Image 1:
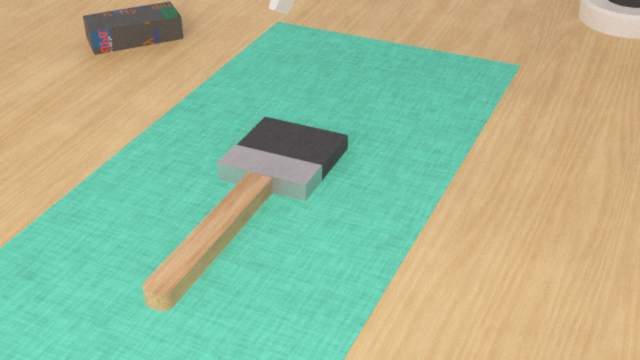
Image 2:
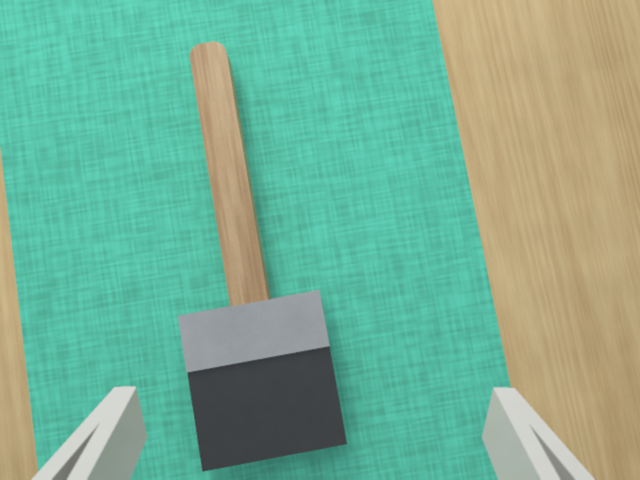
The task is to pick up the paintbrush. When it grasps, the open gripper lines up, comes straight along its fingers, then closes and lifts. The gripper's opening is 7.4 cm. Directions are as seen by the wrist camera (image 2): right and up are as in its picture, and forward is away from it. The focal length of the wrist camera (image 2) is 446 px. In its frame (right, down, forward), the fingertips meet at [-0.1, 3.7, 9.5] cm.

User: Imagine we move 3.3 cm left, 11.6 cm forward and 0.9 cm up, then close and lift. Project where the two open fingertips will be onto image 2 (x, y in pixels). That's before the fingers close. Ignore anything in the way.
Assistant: [169, 299] and [326, 299]

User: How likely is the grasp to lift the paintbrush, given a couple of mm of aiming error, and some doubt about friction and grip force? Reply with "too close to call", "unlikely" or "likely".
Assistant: too close to call

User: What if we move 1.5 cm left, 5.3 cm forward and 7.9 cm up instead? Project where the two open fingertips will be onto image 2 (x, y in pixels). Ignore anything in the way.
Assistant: [159, 112] and [381, 114]

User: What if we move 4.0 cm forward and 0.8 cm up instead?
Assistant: [195, 334] and [437, 335]

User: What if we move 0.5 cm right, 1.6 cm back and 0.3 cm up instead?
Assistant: [134, 433] and [548, 433]

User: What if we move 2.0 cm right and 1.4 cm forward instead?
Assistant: [247, 390] and [546, 390]

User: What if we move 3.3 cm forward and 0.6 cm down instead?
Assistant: [188, 387] and [444, 388]

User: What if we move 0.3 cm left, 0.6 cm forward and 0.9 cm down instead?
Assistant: [136, 442] and [462, 442]

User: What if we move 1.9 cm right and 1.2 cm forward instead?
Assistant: [240, 392] and [546, 393]
